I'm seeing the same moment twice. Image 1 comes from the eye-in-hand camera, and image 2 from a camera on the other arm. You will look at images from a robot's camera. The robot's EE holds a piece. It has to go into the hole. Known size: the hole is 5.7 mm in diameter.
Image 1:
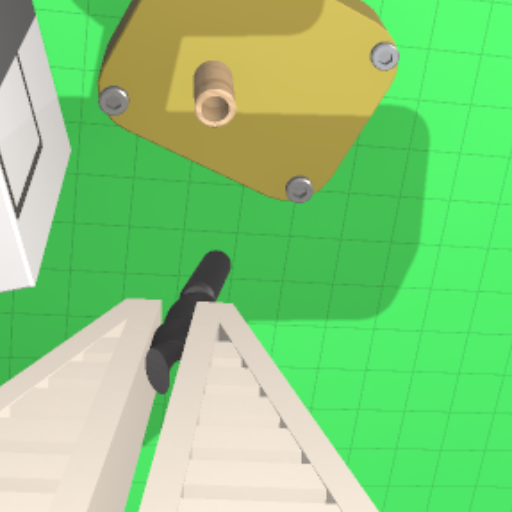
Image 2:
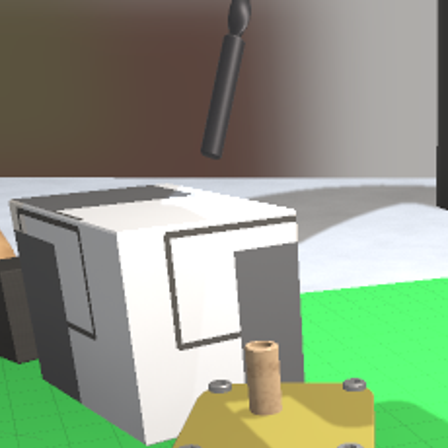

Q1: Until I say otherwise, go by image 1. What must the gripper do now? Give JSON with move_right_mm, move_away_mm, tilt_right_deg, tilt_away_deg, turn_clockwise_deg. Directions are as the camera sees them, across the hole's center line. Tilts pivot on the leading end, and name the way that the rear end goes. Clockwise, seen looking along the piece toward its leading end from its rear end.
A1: {"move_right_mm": 1.5, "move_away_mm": -8.5, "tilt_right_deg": 6, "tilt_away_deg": 22, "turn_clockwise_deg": 0}
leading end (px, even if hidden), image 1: [216, 264]
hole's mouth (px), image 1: [215, 108]
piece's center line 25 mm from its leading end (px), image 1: [197, 299]
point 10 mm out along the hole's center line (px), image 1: [216, 128]
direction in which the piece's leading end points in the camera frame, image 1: [-0.02, 0.01, 1.00]
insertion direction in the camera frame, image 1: [-0.14, -0.35, 0.92]
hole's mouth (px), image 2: [261, 344]
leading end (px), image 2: [210, 156]
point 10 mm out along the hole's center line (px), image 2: [258, 305]
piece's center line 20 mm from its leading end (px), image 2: [229, 65]
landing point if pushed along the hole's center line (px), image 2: [227, 348]
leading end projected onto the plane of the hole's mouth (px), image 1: [210, 147]
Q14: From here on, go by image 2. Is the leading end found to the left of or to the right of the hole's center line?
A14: left
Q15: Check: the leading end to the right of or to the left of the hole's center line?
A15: left
